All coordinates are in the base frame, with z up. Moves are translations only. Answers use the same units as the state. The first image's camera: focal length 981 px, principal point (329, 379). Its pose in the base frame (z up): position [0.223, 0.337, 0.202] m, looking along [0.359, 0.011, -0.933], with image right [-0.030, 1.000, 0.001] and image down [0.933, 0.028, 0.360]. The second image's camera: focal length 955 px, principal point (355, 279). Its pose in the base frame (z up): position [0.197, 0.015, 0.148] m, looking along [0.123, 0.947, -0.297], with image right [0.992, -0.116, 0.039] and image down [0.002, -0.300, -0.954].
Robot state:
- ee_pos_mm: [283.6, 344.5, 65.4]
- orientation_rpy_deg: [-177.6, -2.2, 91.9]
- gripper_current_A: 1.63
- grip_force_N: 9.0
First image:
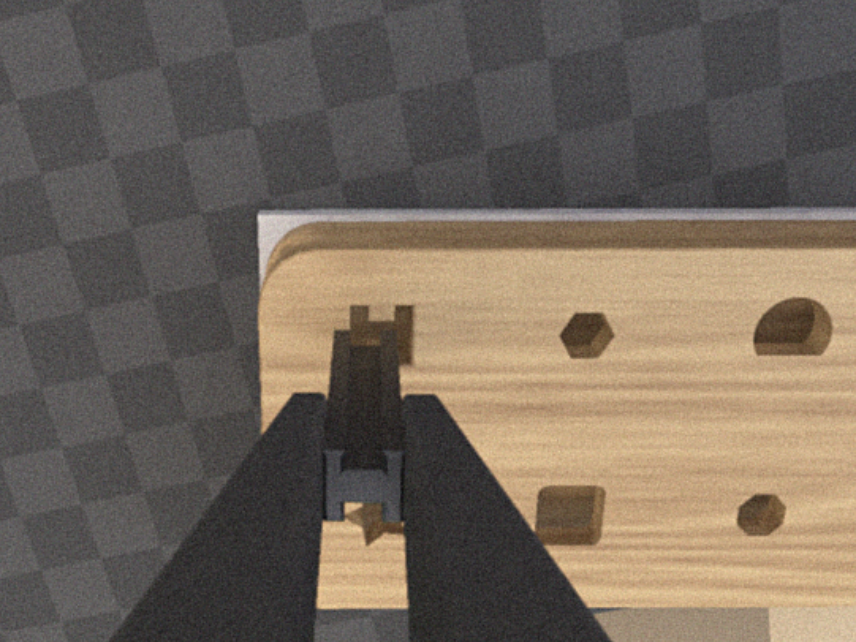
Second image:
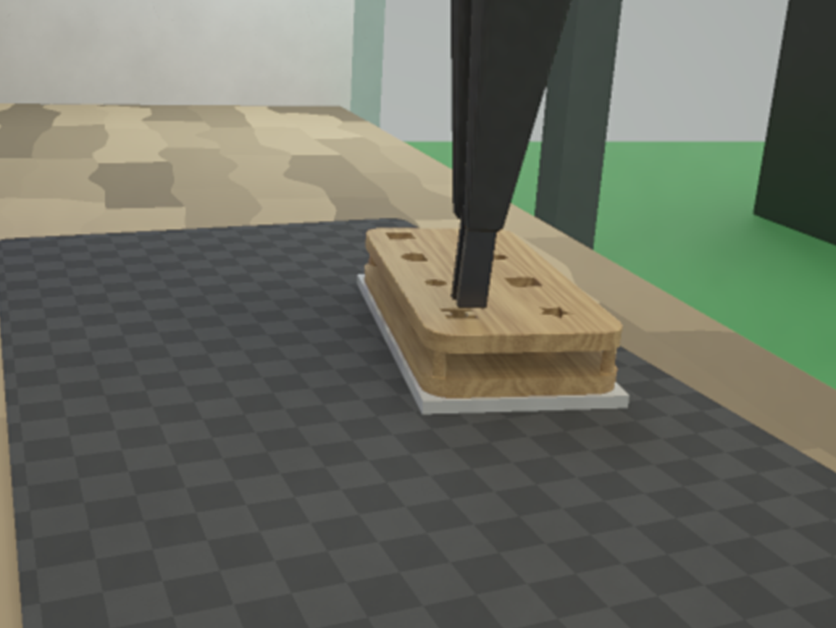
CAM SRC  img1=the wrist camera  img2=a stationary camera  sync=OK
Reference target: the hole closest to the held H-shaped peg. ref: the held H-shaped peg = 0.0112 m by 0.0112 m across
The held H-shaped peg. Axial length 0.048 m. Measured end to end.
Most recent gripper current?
1.63 A
